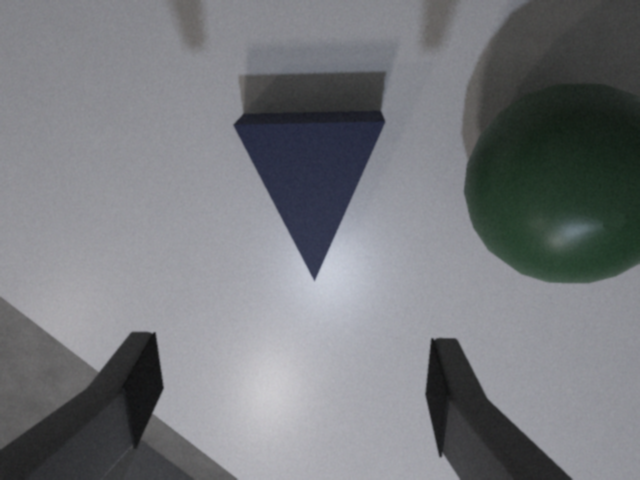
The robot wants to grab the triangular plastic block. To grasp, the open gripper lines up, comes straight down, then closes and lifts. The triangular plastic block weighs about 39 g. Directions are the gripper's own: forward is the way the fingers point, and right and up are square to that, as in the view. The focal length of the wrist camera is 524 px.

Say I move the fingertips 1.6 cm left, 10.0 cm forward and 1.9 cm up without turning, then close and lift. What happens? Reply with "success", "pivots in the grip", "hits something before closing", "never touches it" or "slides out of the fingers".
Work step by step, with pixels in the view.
Open fingertips: [192, 174] and [355, 176]
Their height above the table: 1.1 cm
Way in: a finger hits the triangular plastic block at [358, 164].
Answer: hits something before closing

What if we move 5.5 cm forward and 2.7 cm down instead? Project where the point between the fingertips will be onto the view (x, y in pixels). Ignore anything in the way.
[306, 331]

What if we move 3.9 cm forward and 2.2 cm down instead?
[303, 347]
